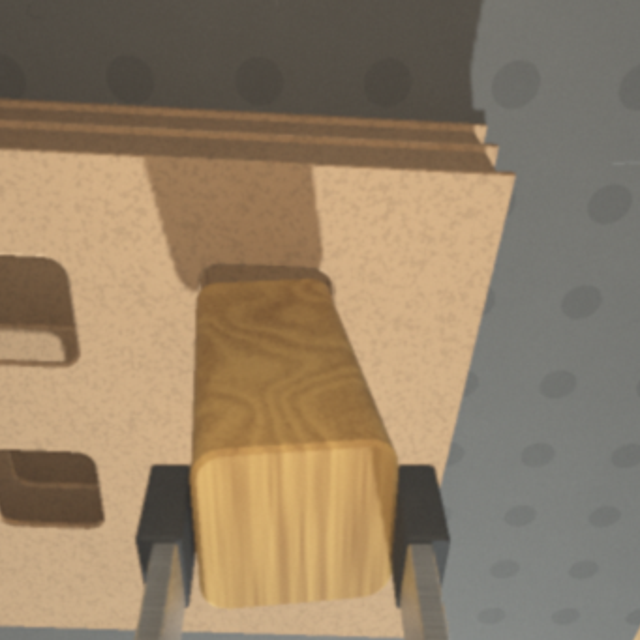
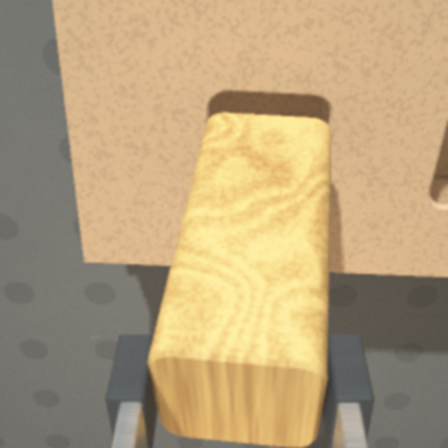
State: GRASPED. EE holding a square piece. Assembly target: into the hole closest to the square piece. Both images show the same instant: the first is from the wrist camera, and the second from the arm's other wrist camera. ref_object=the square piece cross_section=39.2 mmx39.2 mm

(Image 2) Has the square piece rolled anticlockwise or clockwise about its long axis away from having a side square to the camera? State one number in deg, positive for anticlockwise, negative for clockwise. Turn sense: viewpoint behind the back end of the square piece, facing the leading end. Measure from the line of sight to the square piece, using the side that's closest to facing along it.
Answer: 4

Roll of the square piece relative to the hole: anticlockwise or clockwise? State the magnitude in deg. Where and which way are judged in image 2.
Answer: anticlockwise, 3°

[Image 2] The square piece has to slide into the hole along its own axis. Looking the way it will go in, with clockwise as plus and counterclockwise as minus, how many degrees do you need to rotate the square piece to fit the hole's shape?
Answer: +3°

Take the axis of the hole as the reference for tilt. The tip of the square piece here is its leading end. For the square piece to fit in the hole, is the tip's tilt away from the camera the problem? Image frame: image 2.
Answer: No

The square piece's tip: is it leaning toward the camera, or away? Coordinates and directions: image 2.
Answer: toward
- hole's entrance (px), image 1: [265, 323]
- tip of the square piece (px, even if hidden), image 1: [264, 341]
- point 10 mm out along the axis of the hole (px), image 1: [264, 342]
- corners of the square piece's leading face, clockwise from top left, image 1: [198, 285], [326, 280], [325, 391], [206, 398]
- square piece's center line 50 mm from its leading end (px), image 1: [279, 429]
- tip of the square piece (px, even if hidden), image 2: [267, 163]
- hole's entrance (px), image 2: [266, 149]
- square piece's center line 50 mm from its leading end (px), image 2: [252, 281]
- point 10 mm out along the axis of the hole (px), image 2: [267, 164]
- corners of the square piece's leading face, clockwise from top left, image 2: [208, 112], [329, 120], [319, 208], [213, 200]
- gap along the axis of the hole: 9.2 mm
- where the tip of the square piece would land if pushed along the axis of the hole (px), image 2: [266, 149]
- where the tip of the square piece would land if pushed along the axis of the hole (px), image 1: [265, 323]
